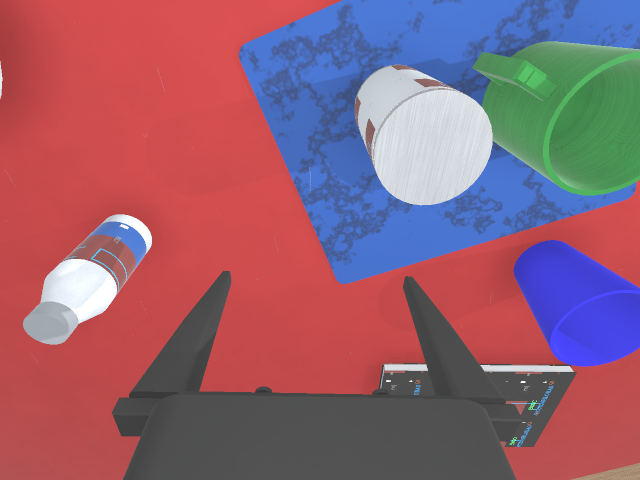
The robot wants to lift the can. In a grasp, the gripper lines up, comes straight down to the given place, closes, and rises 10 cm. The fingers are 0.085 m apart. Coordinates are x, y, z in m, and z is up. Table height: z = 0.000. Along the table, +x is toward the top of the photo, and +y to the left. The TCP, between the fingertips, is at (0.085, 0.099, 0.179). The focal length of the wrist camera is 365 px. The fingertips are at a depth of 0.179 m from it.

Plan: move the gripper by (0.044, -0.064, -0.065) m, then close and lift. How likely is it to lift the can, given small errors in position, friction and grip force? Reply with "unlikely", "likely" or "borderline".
likely

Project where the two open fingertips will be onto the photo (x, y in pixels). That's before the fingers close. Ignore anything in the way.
(354, 147) and (498, 153)
